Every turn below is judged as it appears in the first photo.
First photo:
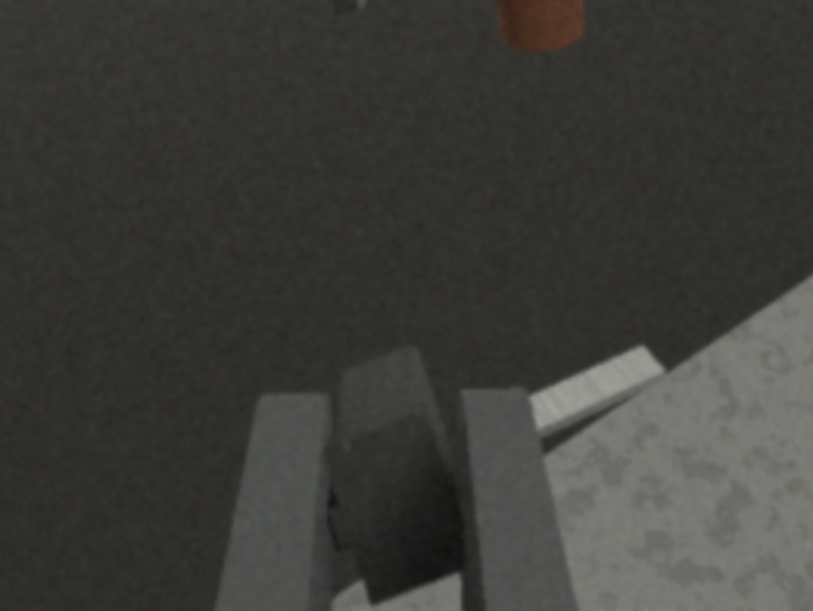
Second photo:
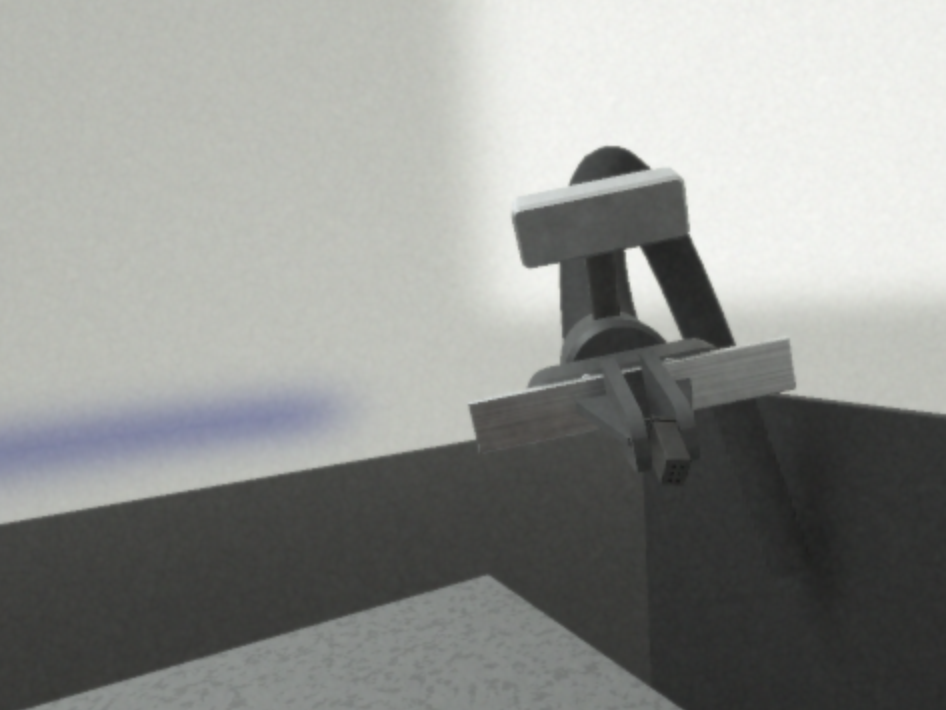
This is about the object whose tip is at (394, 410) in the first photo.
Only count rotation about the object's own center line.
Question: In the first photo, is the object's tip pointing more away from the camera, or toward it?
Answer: Away

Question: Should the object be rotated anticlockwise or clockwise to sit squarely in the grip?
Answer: Clockwise
